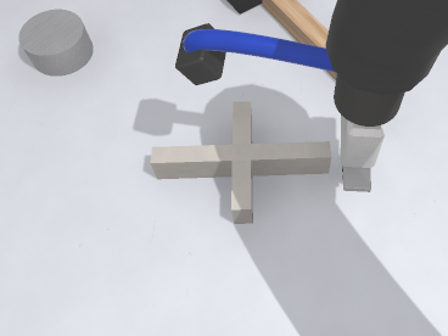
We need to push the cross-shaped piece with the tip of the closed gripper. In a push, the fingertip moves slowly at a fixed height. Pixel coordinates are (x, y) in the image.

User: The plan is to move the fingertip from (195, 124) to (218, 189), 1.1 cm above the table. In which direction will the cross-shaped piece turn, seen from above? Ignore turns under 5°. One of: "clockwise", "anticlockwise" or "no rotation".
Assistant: anticlockwise
